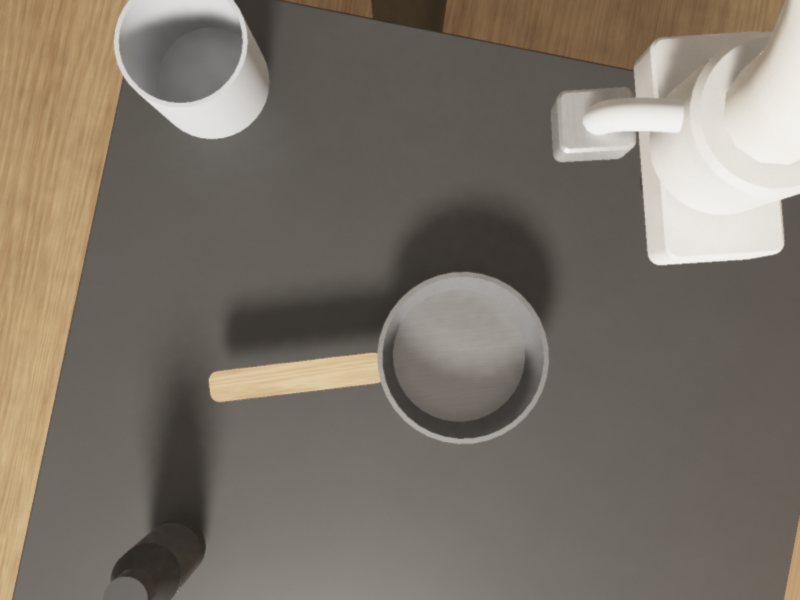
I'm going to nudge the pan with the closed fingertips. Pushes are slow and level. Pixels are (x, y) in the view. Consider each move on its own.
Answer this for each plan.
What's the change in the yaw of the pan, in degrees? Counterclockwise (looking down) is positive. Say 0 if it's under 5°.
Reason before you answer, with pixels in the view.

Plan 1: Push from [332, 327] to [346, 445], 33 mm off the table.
Center of mass: [446, 357]
Looking along the push, its line passes 81 mm right of the center of mass.
Pushing on the right turns it counterclockwise.
Answer: 39

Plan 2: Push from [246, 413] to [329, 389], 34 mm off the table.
Center of mass: [446, 357]
Looking along the push, its line passes 2 mm left of the center of mass.
That leaves almost no lever to turn it.
Answer: 0

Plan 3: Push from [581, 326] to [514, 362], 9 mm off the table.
Center of mass: [446, 357]
Looking along the push, its line passes 28 mm left of the center of mass.
Pushing on the left turns it clockwise.
Answer: -10

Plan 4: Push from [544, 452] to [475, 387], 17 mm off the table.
Center of mass: [446, 357]
Looking along the push, its line passes 1 mm left of the center of mass.
That leaves almost no lever to turn it.
Answer: 0

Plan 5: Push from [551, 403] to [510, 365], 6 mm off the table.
Center of mass: [446, 357]
Looking along the push, its line passes 30 mm right of the center of mass.
Pushing on the right turns it counterclockwise.
Answer: 16

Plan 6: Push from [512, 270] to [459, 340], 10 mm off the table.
Center of mass: [446, 357]
The line of the push goes through the center of mass.
That leaves almost no lever to turn it.
Answer: 0

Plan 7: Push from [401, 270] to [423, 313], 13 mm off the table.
Center of mass: [446, 357]
Looking along the push, its line passes 1 mm right of the center of mass.
That leaves almost no lever to turn it.
Answer: 0

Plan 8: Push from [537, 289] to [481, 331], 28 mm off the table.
Center of mass: [446, 357]
Looking along the push, its line passes 1 mm right of the center of mass.
That leaves almost no lever to turn it.
Answer: 0
